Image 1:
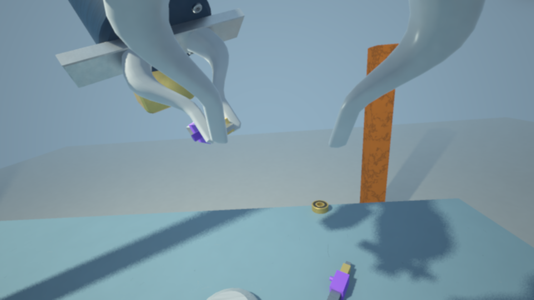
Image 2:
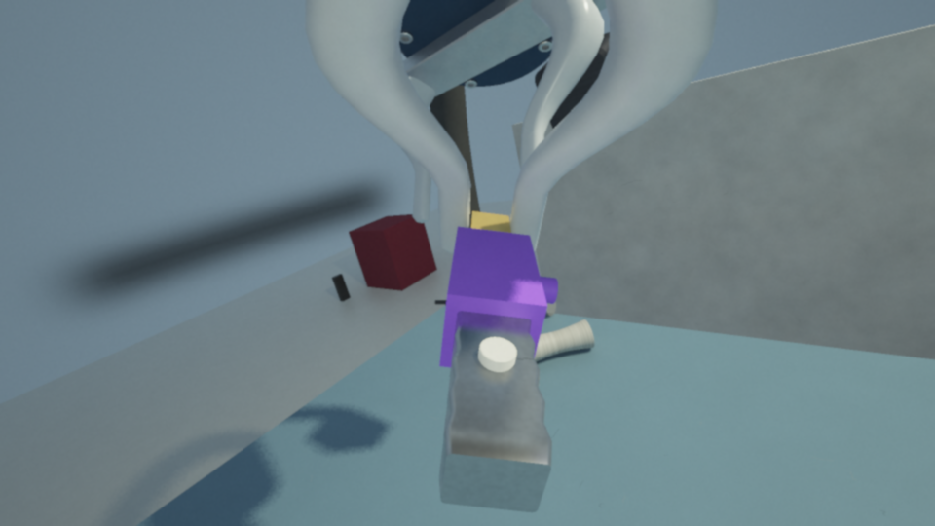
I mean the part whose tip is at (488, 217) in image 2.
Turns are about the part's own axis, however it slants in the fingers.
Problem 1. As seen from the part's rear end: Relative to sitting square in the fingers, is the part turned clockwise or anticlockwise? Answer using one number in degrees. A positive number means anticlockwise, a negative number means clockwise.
-5
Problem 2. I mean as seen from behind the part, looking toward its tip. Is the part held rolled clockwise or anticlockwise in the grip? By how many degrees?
5 deg clockwise
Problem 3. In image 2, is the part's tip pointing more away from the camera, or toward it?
Away
